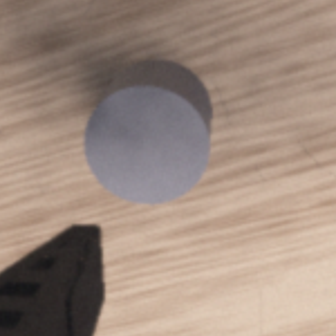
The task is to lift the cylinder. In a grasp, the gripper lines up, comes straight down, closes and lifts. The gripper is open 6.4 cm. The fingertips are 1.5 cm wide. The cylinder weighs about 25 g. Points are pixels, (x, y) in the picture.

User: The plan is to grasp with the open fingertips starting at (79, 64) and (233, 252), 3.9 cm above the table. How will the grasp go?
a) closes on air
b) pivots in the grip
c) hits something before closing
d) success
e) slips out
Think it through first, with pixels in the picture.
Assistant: Way in: clear.
Between the pads: nothing. They close 0.8 cm short of it.
Answer: a
